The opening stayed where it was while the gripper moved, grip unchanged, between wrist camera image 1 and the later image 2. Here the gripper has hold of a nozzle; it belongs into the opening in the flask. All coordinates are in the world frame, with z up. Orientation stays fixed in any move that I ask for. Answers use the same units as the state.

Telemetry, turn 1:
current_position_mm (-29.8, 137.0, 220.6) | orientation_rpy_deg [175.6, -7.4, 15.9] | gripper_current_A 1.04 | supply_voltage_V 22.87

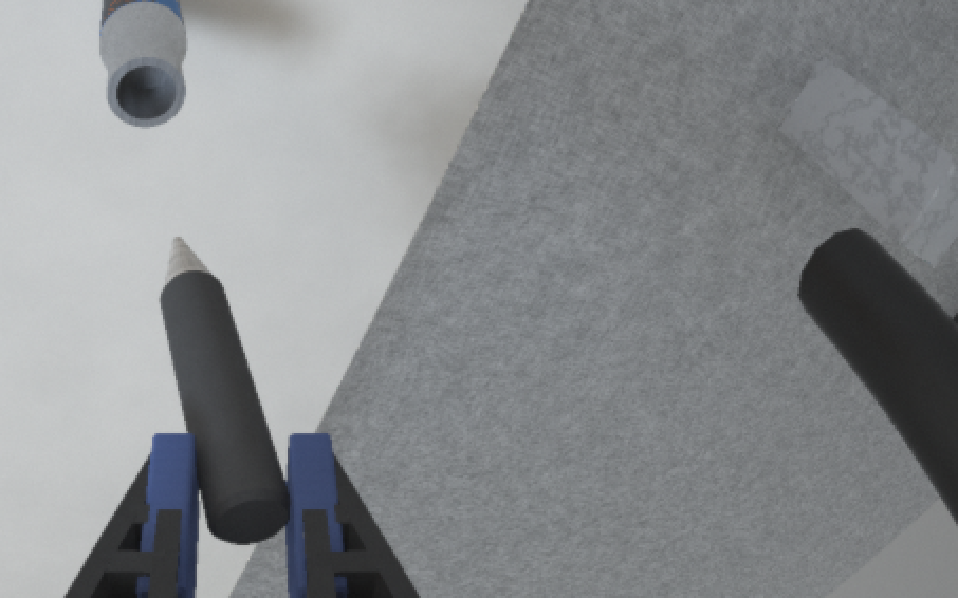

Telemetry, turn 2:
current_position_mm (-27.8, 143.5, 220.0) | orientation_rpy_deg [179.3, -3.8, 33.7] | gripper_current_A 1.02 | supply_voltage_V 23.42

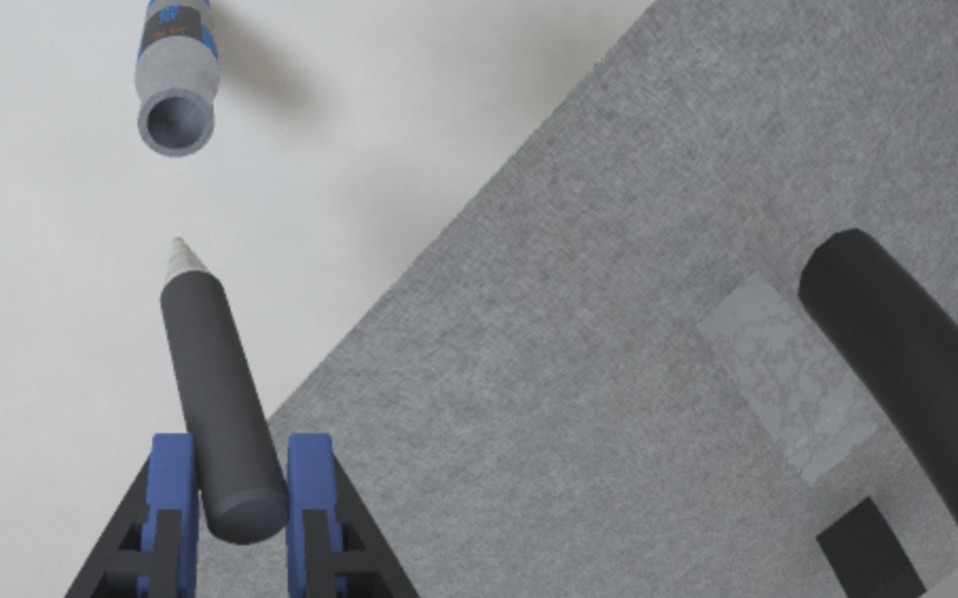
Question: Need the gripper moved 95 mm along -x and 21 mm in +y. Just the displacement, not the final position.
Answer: (-95.0, 21.0, 0.0)
